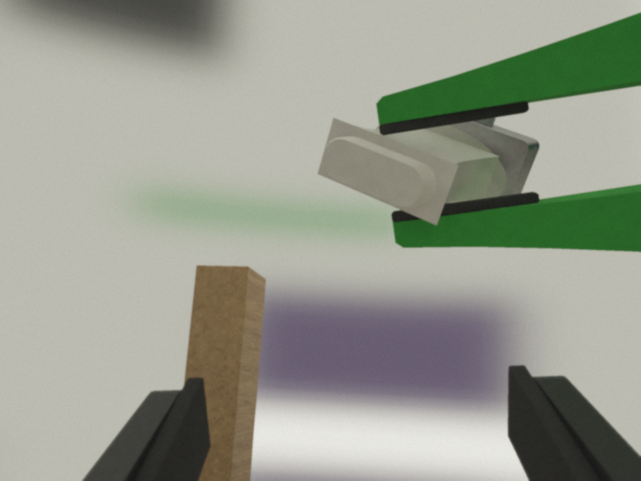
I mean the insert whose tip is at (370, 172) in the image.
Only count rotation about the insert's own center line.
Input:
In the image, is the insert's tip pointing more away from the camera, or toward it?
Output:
Toward
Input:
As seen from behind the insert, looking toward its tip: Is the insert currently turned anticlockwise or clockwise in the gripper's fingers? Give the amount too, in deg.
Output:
28 deg anticlockwise
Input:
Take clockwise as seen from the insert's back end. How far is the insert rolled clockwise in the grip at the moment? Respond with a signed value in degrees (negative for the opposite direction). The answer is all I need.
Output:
-28
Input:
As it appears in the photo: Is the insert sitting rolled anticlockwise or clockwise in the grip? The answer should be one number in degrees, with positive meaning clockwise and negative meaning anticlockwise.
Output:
28
